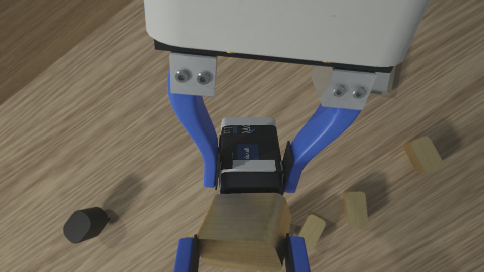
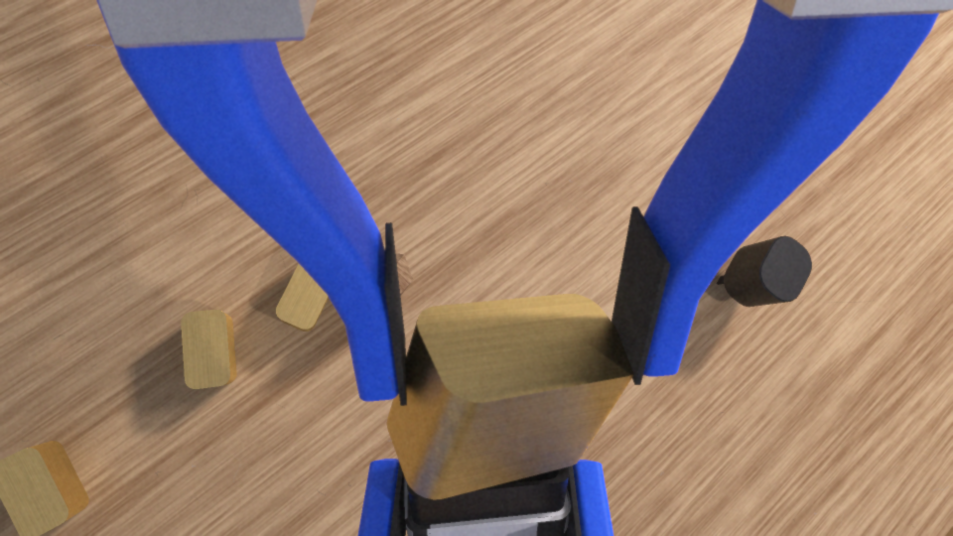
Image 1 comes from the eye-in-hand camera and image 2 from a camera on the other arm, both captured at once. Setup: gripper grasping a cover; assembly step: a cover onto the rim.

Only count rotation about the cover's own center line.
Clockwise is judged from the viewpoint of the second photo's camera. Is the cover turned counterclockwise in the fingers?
yes

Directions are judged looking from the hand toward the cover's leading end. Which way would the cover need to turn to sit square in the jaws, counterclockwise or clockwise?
clockwise
